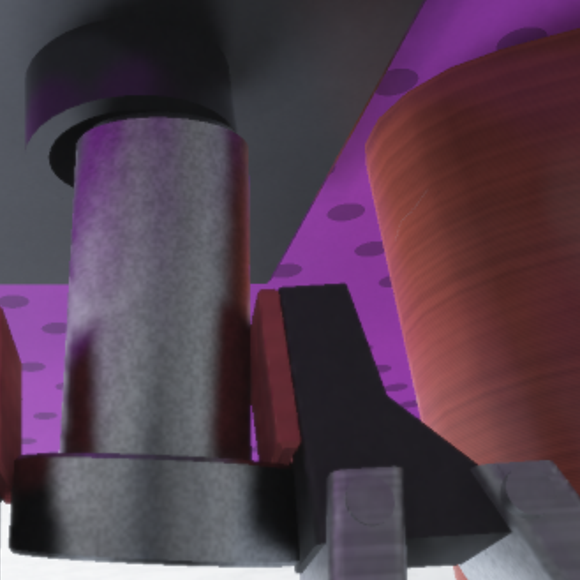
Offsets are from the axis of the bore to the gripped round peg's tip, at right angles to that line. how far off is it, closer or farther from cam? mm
closer, 7 mm

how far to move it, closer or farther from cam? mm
farther, 7 mm

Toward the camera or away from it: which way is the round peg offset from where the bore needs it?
Toward

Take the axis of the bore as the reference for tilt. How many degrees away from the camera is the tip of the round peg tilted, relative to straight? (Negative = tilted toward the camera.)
-11°

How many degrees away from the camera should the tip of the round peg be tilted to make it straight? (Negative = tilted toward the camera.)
11°

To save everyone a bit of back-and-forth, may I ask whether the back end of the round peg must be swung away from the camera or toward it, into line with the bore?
Toward

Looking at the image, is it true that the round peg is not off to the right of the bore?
No

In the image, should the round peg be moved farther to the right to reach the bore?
No

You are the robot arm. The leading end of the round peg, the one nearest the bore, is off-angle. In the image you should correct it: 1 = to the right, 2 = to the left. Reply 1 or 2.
2

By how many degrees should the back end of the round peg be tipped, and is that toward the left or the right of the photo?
6°, toward the right.
